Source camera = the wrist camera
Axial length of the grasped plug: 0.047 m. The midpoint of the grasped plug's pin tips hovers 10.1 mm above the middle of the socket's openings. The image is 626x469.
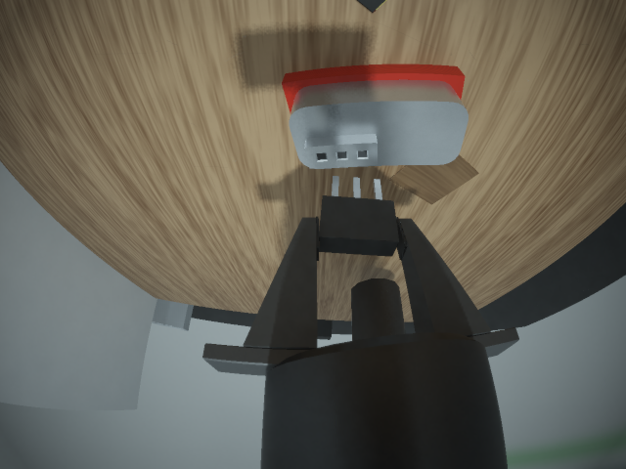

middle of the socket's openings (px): (341, 156)
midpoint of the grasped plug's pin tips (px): (356, 179)
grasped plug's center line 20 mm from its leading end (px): (357, 204)
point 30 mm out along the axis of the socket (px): (341, 195)
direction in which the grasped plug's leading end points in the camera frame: [0.09, -0.80, 0.59]
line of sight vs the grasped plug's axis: 41.6°
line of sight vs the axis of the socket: 42.3°
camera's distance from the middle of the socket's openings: 15.8 cm
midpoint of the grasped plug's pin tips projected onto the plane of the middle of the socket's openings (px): (355, 167)
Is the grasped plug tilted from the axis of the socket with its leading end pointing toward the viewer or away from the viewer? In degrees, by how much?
5.7° away
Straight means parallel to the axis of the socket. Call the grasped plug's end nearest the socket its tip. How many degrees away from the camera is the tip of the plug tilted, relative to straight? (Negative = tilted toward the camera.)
5.7°
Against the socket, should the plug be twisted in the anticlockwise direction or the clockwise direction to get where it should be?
anticlockwise
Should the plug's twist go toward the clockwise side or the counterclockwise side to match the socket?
counterclockwise
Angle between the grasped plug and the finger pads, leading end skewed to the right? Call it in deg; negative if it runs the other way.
5.1
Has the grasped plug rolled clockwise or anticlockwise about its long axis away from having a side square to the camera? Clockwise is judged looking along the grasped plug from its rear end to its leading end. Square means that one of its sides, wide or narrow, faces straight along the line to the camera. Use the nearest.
clockwise
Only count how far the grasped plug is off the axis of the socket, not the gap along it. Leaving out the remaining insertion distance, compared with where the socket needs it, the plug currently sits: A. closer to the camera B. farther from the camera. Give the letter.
B
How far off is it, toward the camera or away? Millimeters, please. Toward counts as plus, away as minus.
-9.7 mm
